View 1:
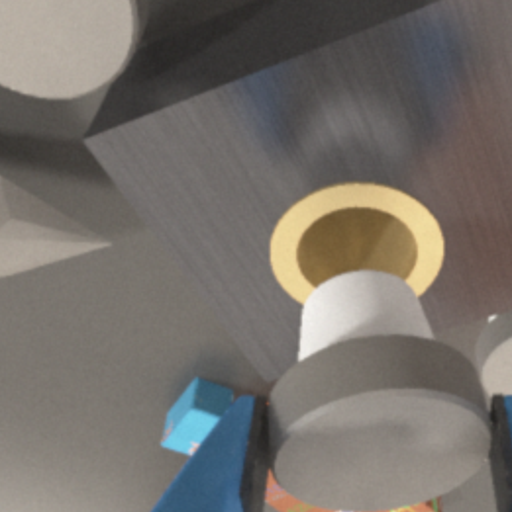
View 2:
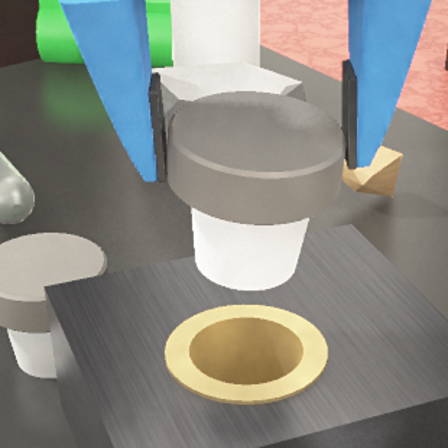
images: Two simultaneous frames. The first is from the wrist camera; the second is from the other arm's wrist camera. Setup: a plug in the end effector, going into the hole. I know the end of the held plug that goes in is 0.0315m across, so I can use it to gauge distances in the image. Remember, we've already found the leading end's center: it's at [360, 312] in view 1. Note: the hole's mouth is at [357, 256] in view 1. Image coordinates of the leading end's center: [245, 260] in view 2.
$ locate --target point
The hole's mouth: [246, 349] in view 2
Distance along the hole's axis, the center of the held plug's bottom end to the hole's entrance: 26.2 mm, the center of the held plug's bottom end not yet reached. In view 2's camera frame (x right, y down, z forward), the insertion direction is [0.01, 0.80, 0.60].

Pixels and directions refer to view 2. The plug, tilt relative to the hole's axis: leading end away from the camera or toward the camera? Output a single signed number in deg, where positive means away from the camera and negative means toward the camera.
3
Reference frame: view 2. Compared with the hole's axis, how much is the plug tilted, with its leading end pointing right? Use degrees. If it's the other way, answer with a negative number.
-4
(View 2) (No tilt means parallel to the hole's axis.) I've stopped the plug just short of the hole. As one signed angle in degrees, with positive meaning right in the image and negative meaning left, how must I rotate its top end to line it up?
-4°
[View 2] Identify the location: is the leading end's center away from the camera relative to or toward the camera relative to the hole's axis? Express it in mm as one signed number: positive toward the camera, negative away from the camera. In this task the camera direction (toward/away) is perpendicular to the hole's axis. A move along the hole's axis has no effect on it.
-4.8
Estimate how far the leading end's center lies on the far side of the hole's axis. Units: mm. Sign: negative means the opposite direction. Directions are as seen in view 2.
4.8
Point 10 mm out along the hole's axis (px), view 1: [358, 281]
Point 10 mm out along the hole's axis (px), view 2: [246, 320]
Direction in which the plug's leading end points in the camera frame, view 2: [-0.07, 0.76, 0.65]
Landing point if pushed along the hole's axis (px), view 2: [245, 339]
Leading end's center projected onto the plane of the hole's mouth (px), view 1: [356, 241]
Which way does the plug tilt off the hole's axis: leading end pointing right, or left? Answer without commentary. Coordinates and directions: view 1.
Left
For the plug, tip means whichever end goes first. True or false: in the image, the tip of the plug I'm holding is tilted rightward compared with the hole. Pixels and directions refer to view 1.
False
